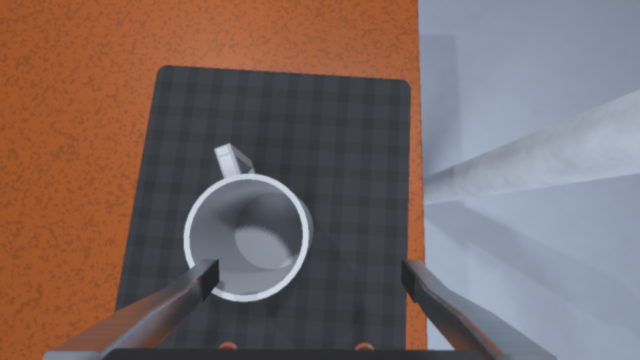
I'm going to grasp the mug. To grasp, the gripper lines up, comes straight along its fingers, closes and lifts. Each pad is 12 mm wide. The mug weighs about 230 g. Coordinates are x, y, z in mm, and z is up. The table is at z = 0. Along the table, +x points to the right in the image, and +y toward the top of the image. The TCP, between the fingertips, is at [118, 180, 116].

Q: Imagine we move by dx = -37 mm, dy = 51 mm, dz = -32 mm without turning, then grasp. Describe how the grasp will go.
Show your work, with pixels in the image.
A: Open fingertips: [187, 184] and [329, 184]
Their height above the table: 84 mm
Way in: clear.
The fingers overlap it by 9 mm from their tips.
They meet a corner or a slope.
That's too steep for friction to hold.
Answer: It slips out as the fingers close.
